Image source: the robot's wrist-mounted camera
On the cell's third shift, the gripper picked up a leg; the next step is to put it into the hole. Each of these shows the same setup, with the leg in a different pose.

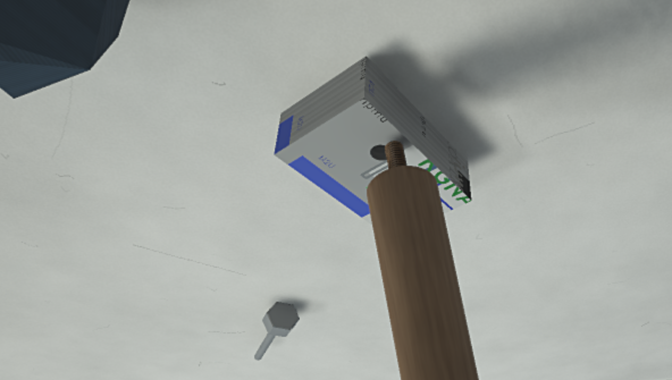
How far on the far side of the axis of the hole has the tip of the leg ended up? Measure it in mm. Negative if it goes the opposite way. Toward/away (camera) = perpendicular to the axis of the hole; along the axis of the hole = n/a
-4.1
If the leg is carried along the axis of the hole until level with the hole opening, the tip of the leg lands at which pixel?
[393, 144]

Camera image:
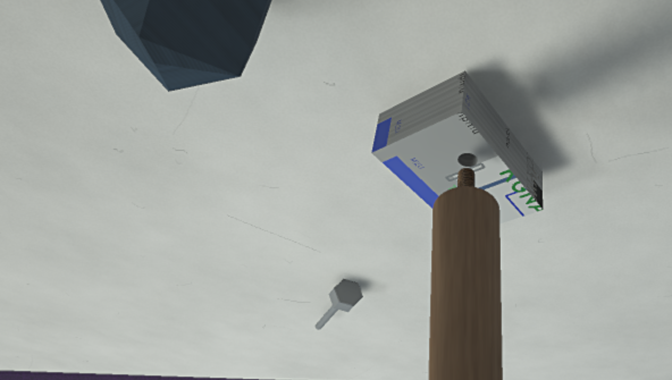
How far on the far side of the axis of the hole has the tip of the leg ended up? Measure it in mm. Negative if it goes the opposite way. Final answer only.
-1.7
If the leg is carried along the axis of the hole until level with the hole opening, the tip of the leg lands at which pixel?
[467, 156]

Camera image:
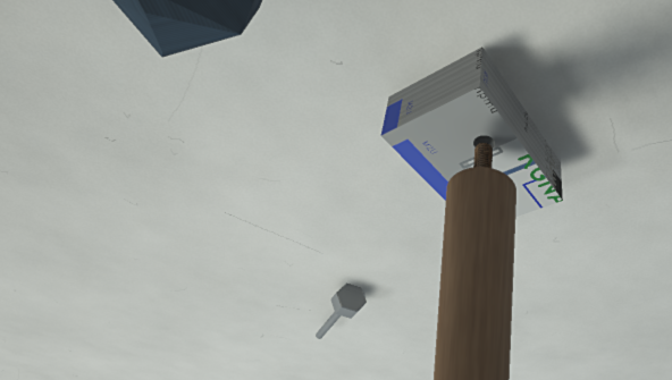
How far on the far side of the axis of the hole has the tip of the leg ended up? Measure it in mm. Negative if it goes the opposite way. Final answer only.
0.0
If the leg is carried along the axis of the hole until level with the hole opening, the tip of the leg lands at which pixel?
[484, 143]

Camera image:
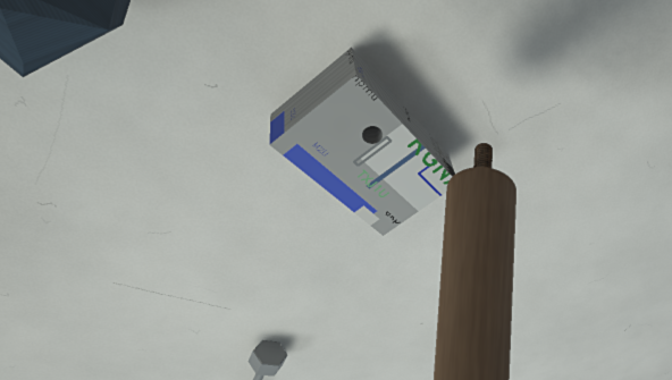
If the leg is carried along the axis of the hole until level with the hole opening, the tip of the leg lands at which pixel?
[469, 116]

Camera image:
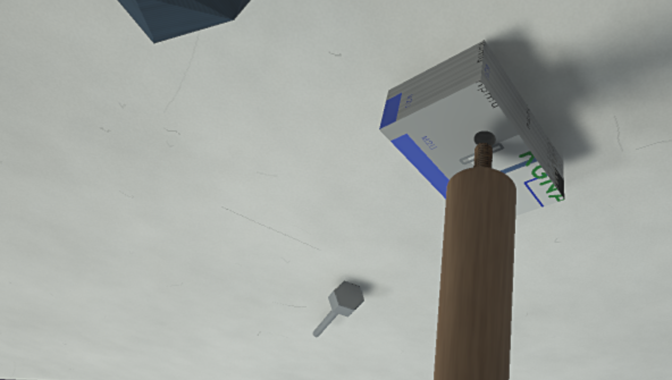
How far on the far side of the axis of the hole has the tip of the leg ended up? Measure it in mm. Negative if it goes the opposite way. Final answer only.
+3.7
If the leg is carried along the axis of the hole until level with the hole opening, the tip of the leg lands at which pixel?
[483, 148]
